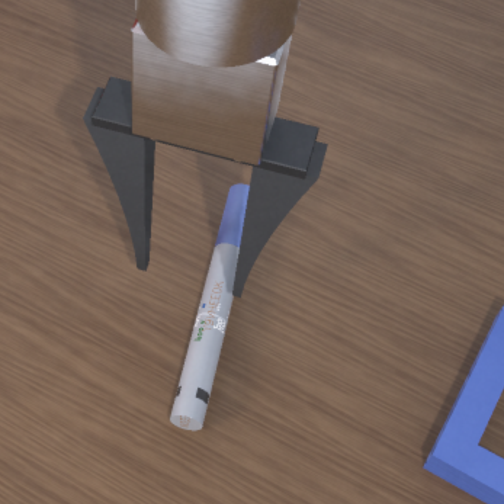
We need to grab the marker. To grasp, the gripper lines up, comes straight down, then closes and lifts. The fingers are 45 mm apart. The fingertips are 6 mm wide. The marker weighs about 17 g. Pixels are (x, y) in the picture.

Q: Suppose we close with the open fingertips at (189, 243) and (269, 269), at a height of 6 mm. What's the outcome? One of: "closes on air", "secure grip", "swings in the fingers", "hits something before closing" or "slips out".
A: secure grip
